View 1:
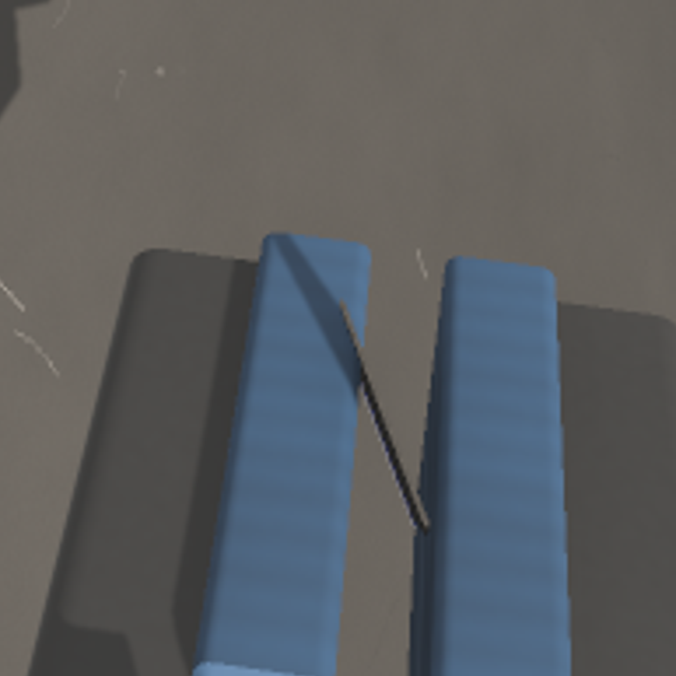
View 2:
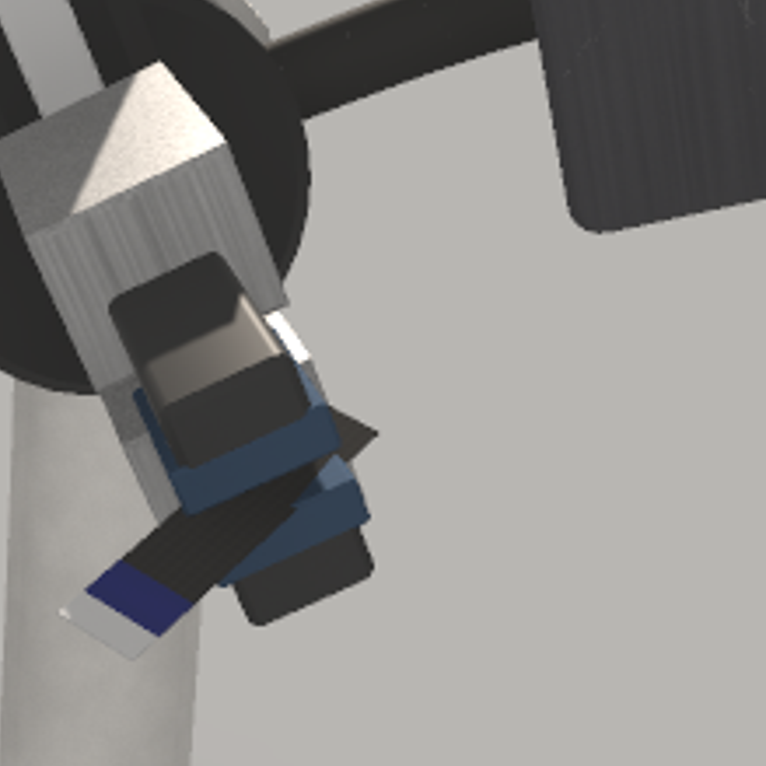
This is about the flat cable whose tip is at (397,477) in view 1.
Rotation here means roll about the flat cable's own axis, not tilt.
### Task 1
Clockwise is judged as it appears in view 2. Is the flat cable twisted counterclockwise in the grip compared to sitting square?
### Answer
no
